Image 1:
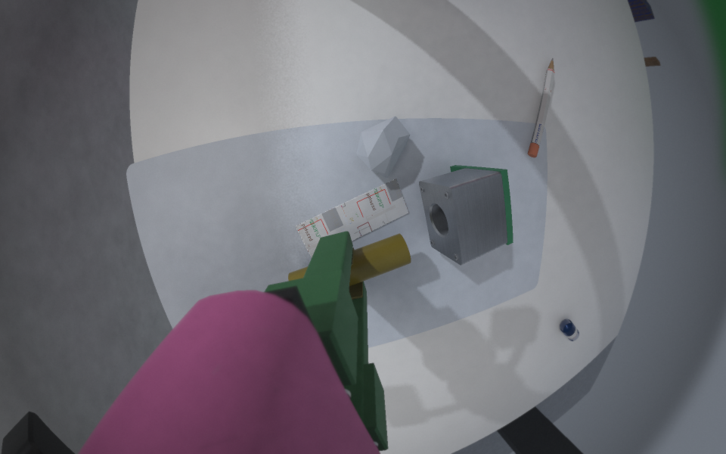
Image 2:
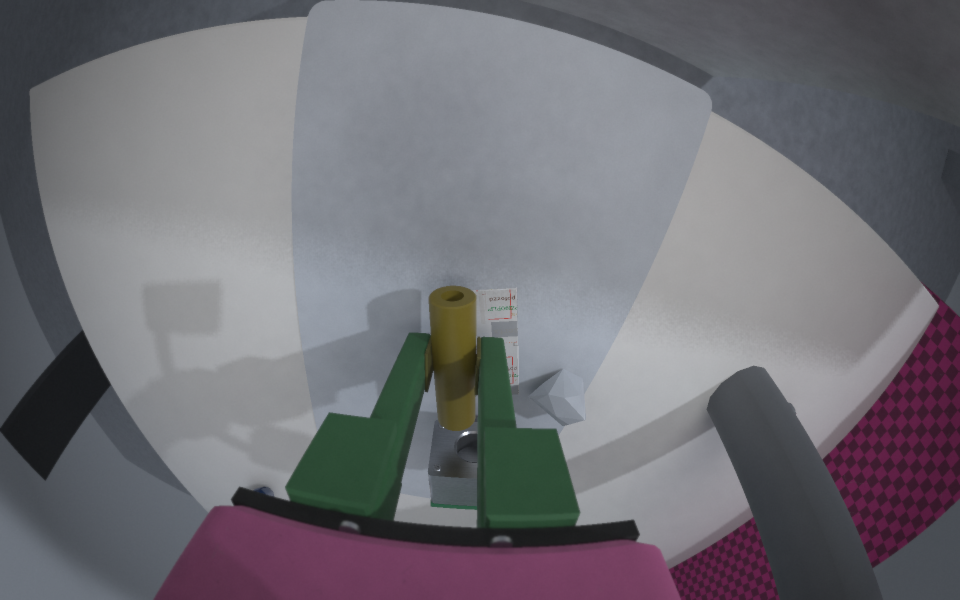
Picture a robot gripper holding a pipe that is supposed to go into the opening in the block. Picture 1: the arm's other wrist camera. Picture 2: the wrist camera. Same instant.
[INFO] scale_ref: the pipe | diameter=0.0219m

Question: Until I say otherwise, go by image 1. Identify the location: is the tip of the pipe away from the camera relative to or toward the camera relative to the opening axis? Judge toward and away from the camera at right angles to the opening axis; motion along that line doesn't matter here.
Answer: Away

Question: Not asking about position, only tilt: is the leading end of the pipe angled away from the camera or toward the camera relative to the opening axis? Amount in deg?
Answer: Toward, 5°

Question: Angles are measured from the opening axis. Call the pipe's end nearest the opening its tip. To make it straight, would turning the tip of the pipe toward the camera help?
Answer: No
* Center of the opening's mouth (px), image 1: x=438, y=220
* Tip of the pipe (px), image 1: x=404, y=248
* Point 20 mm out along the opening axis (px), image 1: x=413, y=229
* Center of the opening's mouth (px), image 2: x=473, y=446
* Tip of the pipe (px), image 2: x=456, y=416
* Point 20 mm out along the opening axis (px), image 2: x=475, y=428
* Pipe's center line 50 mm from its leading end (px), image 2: x=454, y=348
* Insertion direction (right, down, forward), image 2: [-0.06, 0.84, 0.54]
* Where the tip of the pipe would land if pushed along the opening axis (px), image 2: x=456, y=443
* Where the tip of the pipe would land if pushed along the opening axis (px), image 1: x=440, y=234
